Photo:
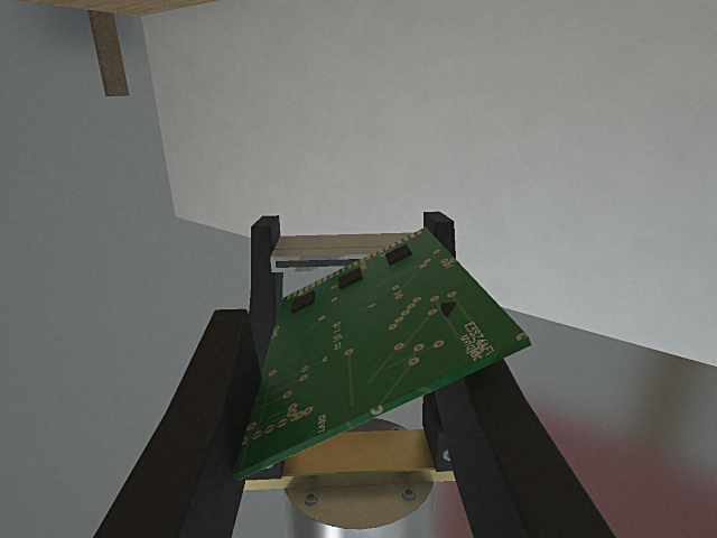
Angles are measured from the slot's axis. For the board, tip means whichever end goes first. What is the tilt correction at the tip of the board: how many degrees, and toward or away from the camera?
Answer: 2° toward the camera
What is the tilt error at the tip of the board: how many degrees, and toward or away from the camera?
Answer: 2° away from the camera
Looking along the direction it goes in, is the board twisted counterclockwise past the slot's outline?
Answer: Yes.
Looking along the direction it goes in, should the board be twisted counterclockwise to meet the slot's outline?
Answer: No.
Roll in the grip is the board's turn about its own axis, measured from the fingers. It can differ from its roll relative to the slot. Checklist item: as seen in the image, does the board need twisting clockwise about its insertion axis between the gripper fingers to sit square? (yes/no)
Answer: Yes
